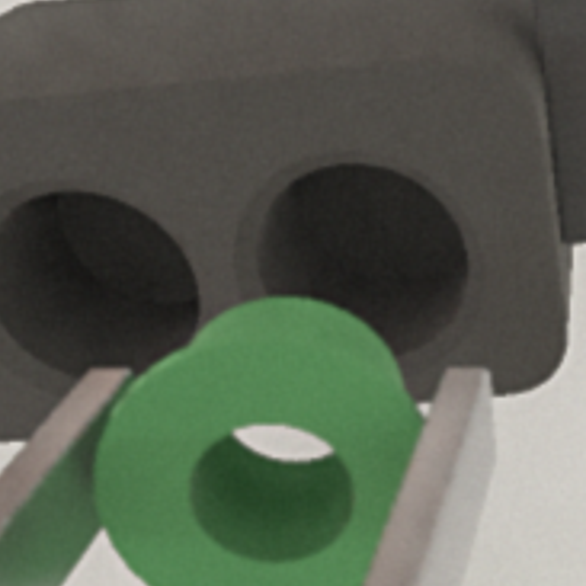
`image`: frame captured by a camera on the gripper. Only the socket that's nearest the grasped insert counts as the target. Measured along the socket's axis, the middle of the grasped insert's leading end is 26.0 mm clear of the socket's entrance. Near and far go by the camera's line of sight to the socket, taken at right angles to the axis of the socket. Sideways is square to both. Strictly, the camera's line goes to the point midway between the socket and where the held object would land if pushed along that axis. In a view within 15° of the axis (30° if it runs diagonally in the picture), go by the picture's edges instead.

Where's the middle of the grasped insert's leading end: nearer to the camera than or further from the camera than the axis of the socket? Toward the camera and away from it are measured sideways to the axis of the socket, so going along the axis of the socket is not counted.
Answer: further
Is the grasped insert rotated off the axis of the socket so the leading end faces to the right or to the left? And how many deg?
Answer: 6° left
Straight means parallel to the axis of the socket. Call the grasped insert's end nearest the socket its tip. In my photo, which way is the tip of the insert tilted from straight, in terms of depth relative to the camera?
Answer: Away from the camera
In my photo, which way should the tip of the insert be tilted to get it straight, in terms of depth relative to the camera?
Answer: Toward the camera
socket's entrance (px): (360, 271)
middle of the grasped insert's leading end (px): (292, 398)
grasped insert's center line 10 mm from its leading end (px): (282, 450)
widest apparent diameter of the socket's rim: 219 px
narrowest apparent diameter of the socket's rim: 192 px
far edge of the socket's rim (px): (323, 357)
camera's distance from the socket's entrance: 15.4 cm
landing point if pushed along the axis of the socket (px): (340, 289)
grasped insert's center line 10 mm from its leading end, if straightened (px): (269, 452)
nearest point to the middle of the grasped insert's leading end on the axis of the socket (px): (315, 378)
